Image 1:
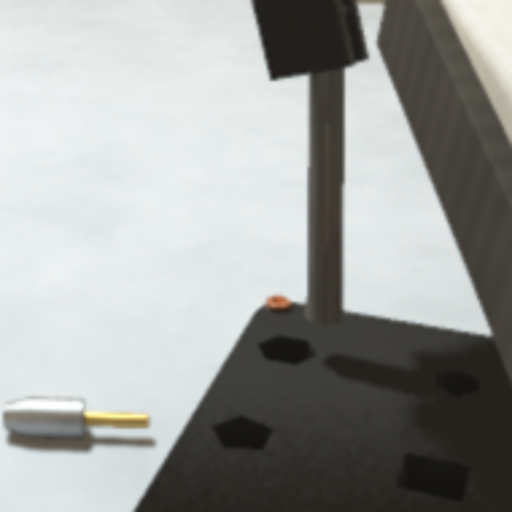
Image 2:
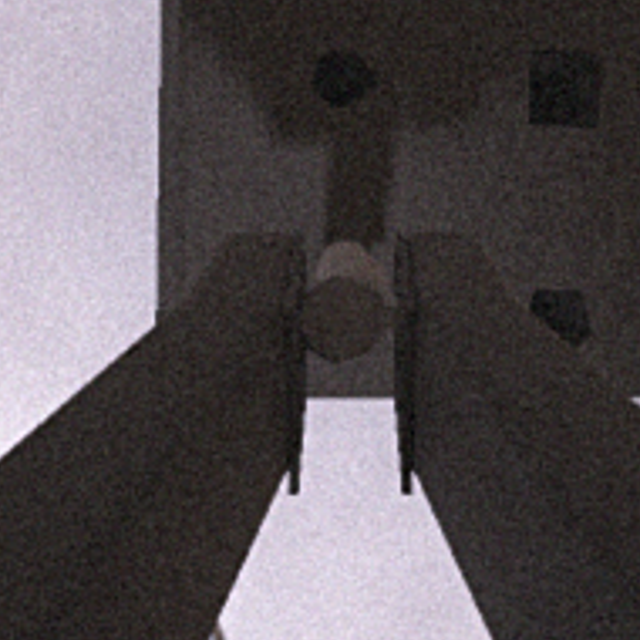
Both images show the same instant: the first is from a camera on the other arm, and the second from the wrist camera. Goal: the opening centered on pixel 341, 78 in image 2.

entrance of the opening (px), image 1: x=457, y=382
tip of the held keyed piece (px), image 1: x=324, y=318
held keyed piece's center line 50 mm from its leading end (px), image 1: x=326, y=101
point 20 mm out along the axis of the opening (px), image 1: x=459, y=298
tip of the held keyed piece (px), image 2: x=345, y=267
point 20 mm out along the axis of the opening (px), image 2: x=369, y=63
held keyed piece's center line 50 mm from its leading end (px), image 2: x=344, y=297
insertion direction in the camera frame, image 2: [-0.20, -0.06, 0.98]
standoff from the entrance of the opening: 9.2 mm
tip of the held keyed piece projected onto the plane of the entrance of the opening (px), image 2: x=334, y=265
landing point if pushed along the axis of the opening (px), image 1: x=324, y=355
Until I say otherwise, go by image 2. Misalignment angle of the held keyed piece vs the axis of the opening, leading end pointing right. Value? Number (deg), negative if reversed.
12
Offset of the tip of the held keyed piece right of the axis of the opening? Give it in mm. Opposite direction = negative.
-1.3
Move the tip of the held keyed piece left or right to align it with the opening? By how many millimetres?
right, 1.3 mm
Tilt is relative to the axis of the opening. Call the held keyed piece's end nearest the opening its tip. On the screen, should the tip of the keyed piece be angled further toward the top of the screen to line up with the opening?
No
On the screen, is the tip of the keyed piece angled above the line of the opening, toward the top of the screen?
Yes
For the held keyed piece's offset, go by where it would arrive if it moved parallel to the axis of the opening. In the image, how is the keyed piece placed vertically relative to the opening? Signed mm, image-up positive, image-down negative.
-29.2 mm
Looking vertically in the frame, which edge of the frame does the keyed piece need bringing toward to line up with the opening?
The top edge
